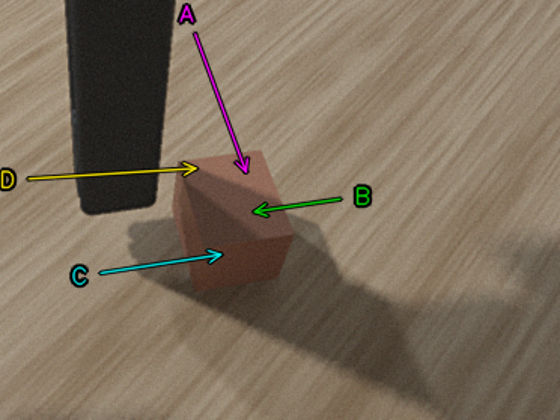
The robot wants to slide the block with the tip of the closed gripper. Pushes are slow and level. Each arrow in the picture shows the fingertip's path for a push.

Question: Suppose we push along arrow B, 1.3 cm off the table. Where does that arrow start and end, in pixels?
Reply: From [340, 199] to [254, 211]

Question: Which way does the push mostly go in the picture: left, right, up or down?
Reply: left

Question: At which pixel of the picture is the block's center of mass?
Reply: [228, 220]

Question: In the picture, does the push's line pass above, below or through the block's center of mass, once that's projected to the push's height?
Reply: Through it

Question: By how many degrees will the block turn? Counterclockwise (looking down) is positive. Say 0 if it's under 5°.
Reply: 0
